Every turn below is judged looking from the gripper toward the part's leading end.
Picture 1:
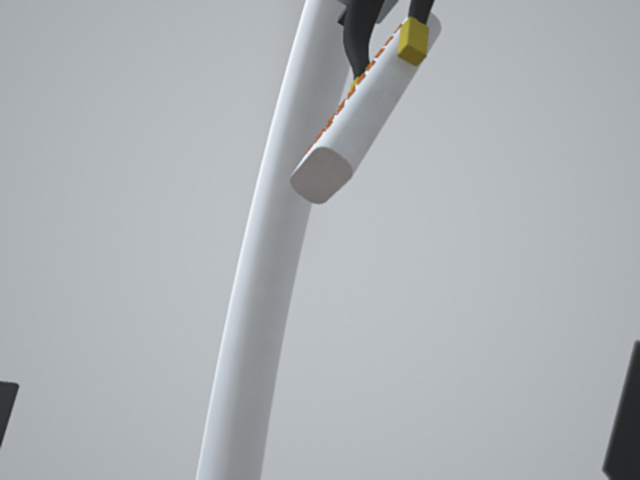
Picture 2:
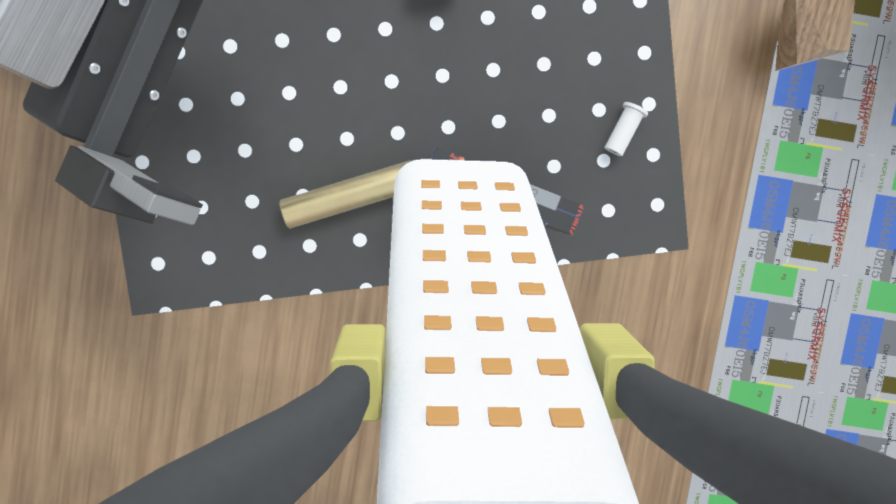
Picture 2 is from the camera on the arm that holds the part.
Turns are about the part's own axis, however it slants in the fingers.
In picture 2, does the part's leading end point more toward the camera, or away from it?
Away
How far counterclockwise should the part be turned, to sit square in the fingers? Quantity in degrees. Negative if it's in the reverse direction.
2
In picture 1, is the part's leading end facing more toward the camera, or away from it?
Toward
